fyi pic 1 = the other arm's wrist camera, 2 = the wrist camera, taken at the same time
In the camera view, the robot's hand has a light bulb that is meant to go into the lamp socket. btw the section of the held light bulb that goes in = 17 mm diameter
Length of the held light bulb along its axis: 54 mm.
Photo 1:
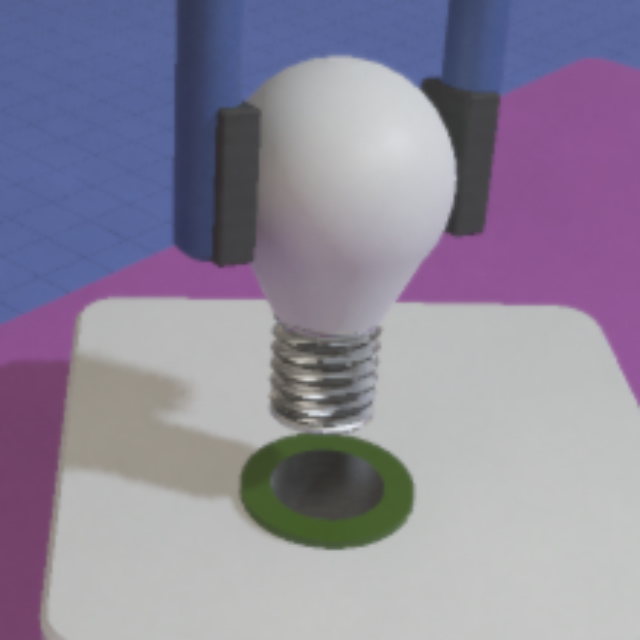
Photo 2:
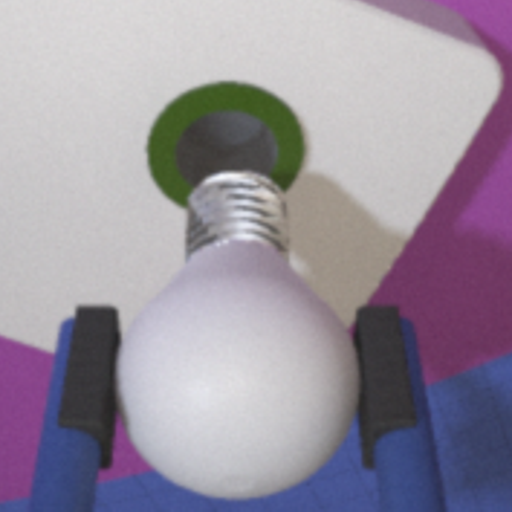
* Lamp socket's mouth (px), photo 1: x=327, y=483
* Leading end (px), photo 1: x=321, y=413
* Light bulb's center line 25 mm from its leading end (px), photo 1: x=331, y=261
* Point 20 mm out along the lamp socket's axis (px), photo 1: x=337, y=380
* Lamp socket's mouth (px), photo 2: x=226, y=154
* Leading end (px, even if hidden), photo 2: x=237, y=204
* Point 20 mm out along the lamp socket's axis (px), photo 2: x=235, y=219
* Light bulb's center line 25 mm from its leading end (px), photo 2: x=237, y=316
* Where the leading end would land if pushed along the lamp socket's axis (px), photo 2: x=231, y=165
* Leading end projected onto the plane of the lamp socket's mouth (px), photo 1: x=315, y=477
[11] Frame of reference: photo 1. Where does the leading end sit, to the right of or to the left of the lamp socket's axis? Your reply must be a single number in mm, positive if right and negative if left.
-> -2.0
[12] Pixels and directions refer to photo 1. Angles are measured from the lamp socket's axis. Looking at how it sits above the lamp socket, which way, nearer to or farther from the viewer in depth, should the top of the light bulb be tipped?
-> Toward the viewer
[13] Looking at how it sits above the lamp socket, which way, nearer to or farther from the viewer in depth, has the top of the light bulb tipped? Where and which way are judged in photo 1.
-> Away from the viewer
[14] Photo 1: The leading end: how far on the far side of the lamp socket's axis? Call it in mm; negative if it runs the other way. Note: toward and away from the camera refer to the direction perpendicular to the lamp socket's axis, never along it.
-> 1.5
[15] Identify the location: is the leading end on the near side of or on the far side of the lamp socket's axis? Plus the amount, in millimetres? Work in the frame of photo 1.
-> 1.5 mm to the far side
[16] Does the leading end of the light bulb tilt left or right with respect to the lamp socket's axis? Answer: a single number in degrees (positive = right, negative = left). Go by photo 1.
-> 1
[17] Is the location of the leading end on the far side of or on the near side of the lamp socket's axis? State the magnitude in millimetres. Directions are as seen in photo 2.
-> 2.4 mm to the far side
